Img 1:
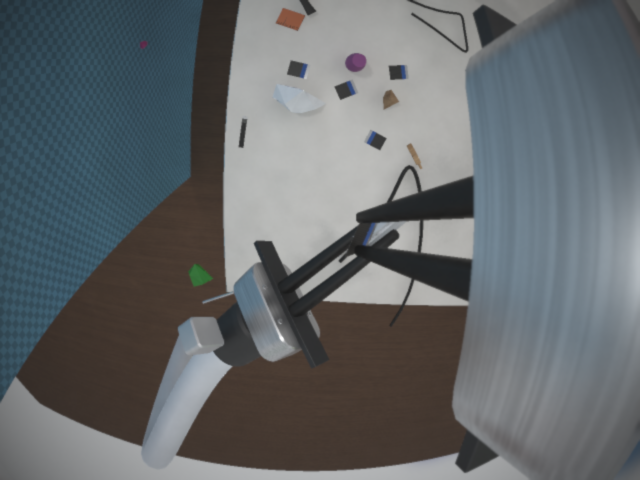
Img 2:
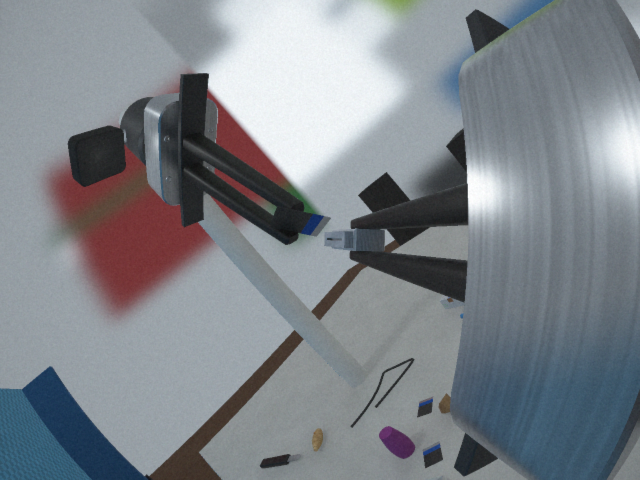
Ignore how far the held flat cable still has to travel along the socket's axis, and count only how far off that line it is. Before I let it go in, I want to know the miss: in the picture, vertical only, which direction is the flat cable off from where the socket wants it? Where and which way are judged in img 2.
Up
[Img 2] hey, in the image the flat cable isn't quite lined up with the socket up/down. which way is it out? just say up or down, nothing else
up
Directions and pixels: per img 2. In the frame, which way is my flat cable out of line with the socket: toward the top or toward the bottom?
top
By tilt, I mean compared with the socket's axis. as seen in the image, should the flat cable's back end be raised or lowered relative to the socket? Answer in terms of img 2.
it should be lowered.
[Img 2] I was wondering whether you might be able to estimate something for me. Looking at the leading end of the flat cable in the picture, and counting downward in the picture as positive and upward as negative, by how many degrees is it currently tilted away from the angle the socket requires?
+9°
